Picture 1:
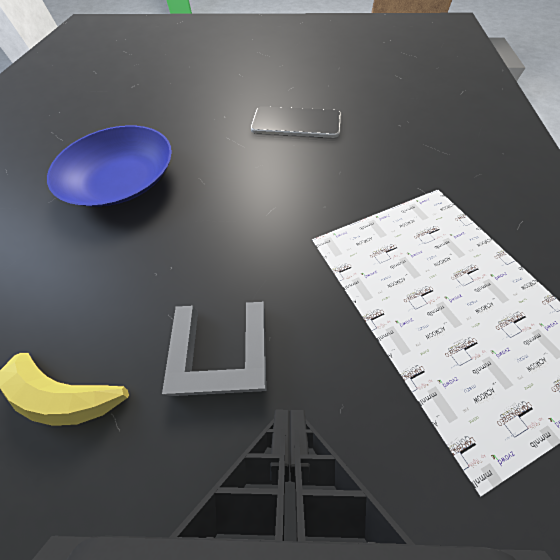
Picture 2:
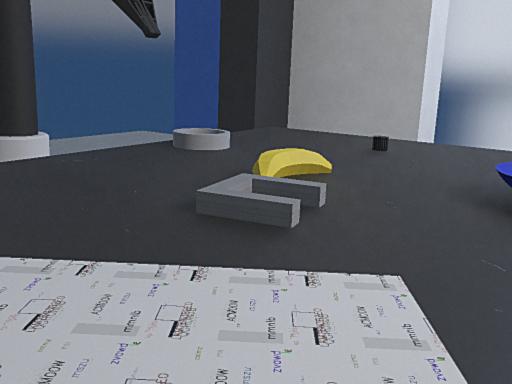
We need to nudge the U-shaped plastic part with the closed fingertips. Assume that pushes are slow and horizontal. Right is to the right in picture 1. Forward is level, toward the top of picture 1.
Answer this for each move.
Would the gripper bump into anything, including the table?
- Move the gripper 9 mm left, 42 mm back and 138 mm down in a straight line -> No.
